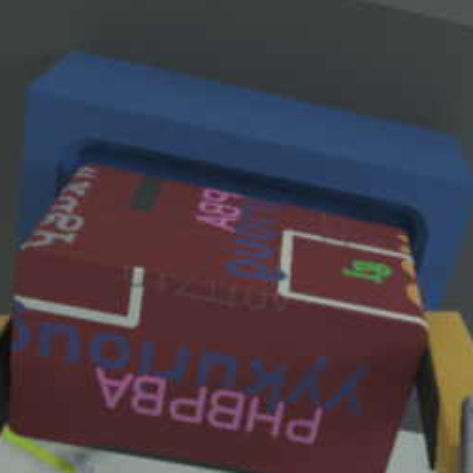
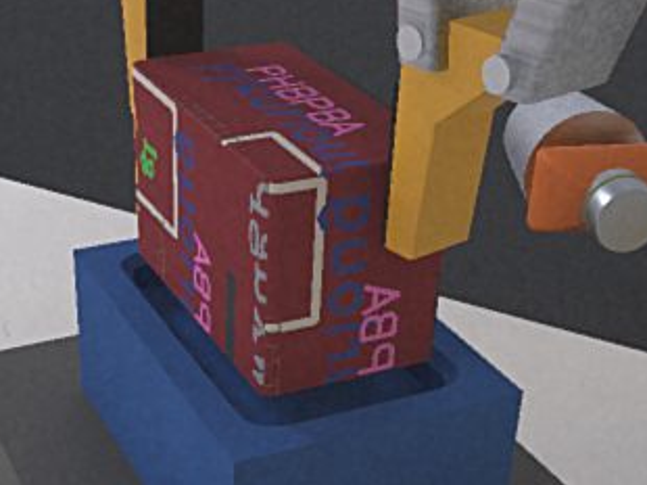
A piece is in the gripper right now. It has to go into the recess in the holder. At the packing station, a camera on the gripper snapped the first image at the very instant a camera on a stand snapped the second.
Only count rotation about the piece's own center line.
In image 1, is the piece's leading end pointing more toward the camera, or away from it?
away
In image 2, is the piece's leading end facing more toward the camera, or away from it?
away
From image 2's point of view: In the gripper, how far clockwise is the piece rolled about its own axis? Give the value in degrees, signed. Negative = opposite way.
13
